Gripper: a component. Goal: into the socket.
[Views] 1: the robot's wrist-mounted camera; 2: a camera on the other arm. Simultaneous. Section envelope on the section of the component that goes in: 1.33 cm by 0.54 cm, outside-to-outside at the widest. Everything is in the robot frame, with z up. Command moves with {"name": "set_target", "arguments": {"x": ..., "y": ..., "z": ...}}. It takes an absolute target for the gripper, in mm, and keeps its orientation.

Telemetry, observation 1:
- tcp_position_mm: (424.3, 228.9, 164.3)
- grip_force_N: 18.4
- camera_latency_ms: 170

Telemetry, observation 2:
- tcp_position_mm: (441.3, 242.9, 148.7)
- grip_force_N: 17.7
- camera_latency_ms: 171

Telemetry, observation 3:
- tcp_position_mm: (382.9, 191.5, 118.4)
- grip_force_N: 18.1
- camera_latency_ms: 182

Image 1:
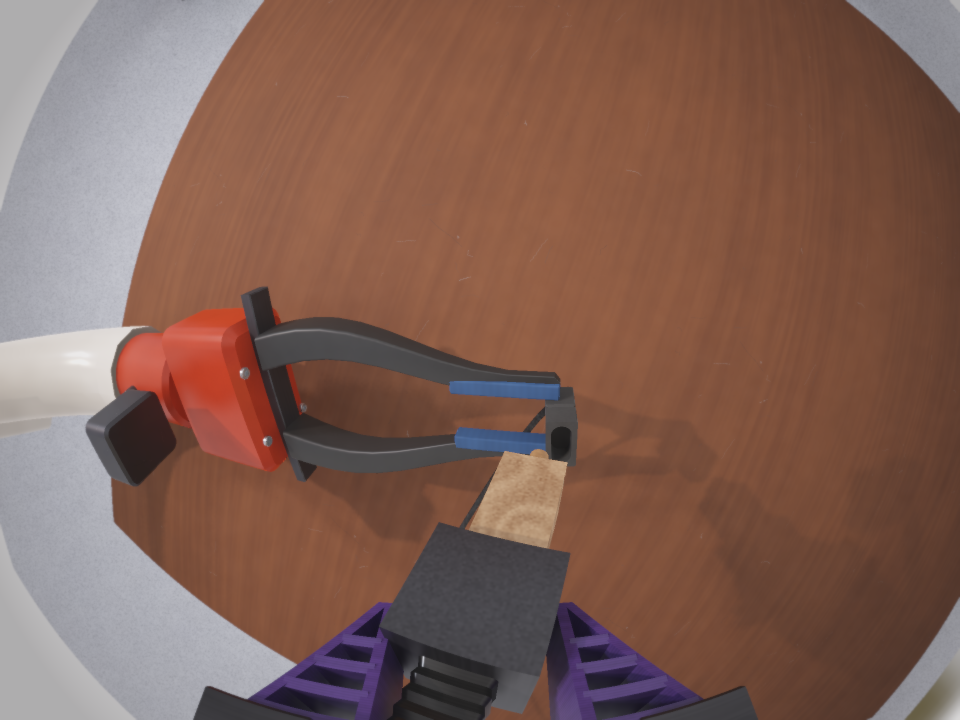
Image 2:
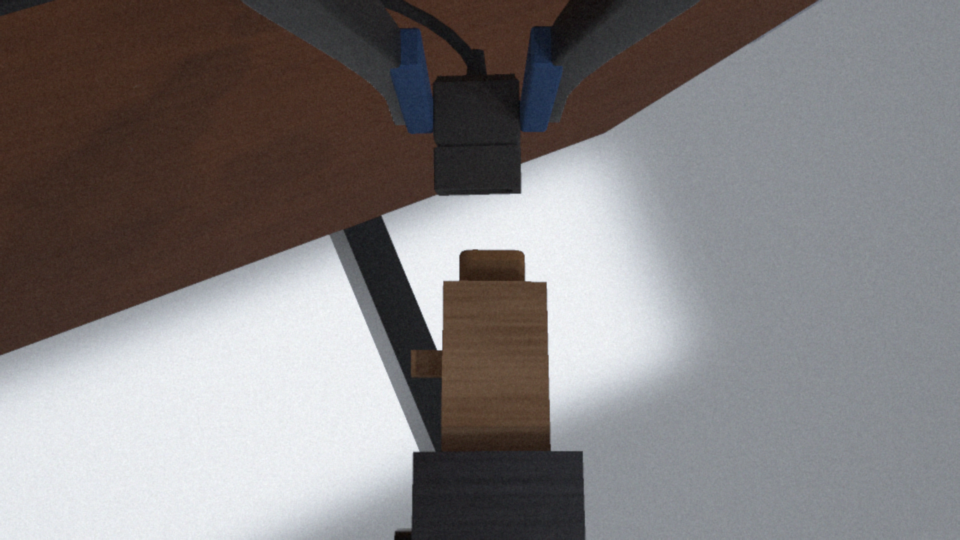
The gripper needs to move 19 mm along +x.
{"name": "set_target", "arguments": {"x": 401.9, "y": 191.5, "z": 118.4}}
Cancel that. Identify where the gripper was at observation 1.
(424.3, 228.9, 164.3)
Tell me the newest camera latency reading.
182 ms
